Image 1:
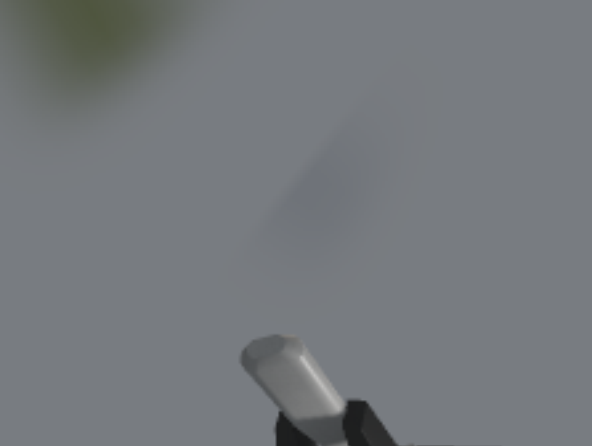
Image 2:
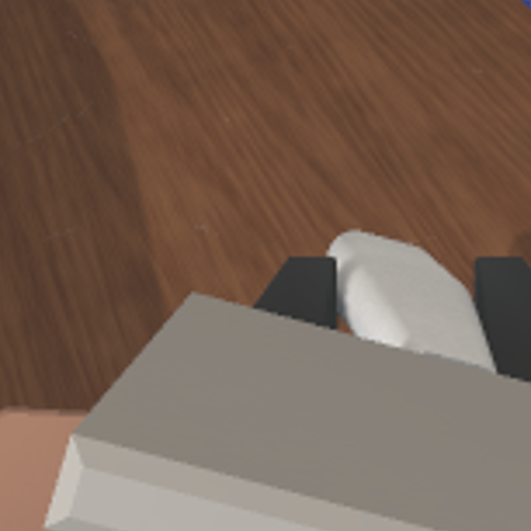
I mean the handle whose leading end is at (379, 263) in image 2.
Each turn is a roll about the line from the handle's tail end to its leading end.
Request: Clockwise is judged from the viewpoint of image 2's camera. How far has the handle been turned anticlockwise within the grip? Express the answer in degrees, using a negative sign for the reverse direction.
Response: -15
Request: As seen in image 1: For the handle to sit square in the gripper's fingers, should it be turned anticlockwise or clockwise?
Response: clockwise
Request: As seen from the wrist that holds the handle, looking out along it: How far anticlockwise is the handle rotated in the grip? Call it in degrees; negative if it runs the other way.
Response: -15
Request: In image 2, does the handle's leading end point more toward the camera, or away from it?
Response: away
